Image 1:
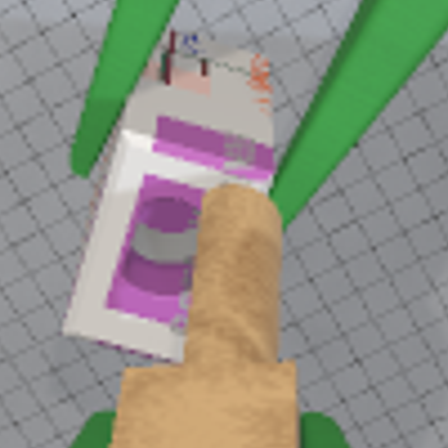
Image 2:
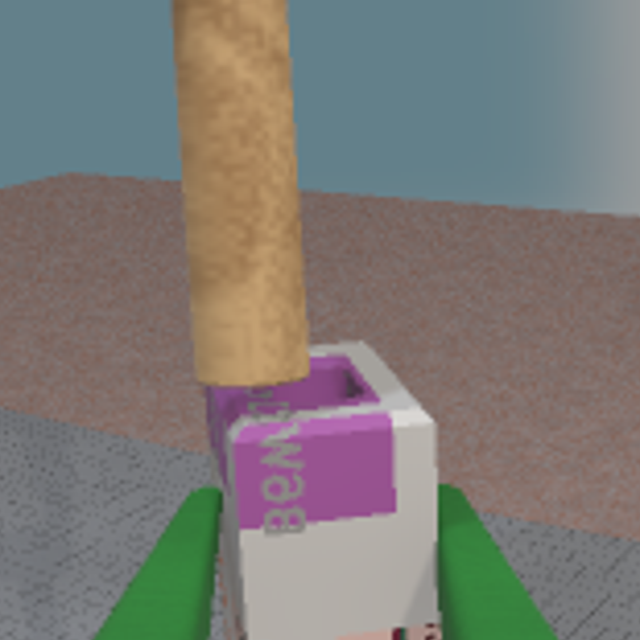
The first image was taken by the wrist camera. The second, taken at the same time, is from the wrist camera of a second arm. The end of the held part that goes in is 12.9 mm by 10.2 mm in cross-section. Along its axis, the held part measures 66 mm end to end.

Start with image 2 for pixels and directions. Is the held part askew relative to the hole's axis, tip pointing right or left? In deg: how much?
0 degrees

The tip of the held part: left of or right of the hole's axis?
left

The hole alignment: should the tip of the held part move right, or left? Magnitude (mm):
right, 7 mm

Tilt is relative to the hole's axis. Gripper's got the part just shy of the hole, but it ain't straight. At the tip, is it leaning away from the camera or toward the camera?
Toward

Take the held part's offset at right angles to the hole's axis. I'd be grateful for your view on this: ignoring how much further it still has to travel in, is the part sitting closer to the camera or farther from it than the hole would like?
closer

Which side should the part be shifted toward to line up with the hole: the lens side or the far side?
the far side

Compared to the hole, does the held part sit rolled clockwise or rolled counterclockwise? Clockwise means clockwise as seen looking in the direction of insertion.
counterclockwise

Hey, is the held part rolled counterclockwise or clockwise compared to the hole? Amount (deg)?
counterclockwise, 21 degrees
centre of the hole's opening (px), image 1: (164,248)
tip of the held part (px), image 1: (234,225)
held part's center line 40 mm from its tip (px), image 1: (219,399)
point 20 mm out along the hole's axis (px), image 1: (157,314)
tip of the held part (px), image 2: (255,377)
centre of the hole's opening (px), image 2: (315,383)
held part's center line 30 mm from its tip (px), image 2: (237,99)
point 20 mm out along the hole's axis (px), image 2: (306,211)
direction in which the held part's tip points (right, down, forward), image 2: [0.06, 1.00, 0.05]
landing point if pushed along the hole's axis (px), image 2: (257,408)
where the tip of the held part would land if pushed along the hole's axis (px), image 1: (234,215)

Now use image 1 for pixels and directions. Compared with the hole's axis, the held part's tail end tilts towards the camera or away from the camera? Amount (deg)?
away, 6 degrees

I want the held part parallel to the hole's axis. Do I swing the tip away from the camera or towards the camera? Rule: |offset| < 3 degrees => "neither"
away
